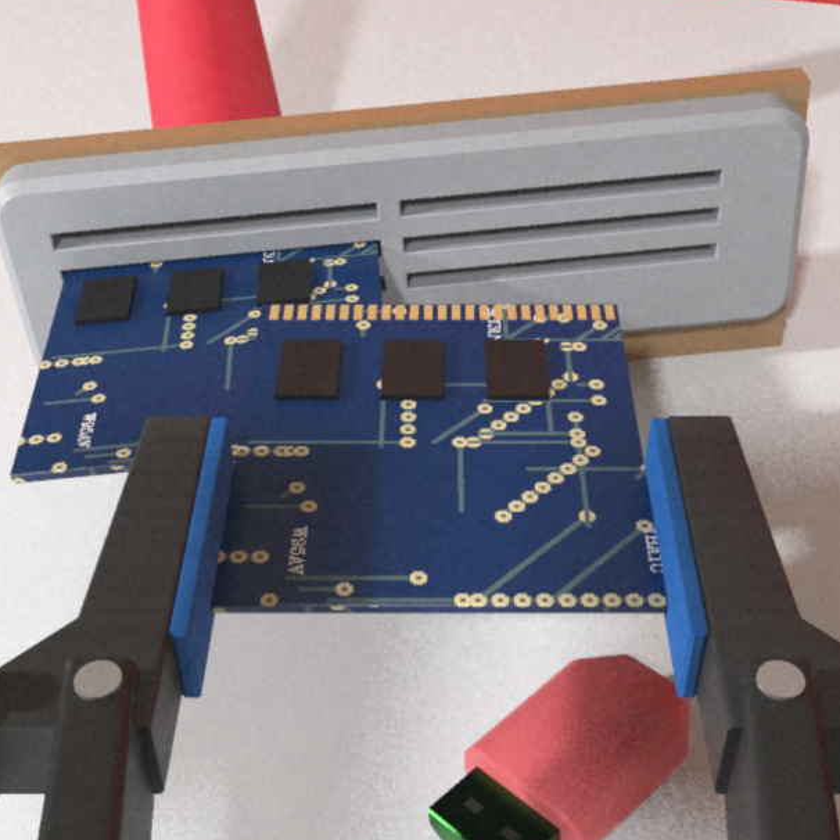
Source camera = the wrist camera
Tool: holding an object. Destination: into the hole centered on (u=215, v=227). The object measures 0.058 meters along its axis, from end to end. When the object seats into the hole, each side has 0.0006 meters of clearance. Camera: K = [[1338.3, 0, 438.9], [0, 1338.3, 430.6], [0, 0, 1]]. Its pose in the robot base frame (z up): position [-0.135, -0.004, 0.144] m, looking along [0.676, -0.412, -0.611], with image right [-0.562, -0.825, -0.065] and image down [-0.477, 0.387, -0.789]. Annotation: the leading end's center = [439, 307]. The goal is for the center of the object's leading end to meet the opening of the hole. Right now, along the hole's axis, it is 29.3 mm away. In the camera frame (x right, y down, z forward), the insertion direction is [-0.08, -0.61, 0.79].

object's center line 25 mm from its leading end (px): [439, 419]
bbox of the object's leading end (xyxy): [266, 303, 612, 312]
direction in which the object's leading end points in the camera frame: [0.00, -0.65, 0.76]
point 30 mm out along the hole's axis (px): [204, 328]
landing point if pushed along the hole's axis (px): [425, 211]
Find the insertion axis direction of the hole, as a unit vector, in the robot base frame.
[0.87, -0.50, 0.00]
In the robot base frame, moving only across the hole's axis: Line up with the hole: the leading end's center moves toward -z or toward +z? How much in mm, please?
0.8 mm +z
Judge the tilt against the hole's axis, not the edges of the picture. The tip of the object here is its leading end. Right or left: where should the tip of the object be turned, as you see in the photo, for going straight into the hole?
left
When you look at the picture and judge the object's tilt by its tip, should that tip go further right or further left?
The tip should go further left.
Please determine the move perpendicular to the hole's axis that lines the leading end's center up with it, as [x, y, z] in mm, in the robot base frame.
[16.8, 29.5, 0.8]
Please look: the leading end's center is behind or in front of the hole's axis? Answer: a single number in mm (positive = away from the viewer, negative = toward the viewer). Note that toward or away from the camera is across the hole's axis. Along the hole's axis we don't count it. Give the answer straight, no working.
-2.8
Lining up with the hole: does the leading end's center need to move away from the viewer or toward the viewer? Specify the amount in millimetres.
2.8 mm away
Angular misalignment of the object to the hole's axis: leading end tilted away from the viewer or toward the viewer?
toward
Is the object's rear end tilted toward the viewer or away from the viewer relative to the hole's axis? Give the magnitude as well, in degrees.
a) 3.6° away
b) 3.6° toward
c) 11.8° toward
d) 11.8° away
a
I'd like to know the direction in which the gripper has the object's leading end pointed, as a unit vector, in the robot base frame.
[0.82, -0.56, 0.05]
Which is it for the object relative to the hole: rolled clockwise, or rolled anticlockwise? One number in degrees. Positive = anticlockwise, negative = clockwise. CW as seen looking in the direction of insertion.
-3.6
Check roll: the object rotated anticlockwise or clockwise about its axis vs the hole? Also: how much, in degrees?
3.6° clockwise
